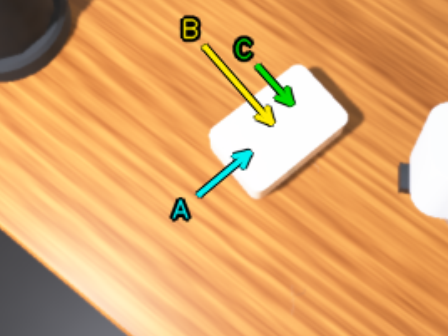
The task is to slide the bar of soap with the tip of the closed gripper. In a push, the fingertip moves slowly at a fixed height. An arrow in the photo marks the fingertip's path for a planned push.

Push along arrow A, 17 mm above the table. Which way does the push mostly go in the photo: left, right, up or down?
right

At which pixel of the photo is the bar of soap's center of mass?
(278, 131)

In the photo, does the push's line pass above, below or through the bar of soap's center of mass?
Through it

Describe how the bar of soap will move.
It slides along with almost no turn.
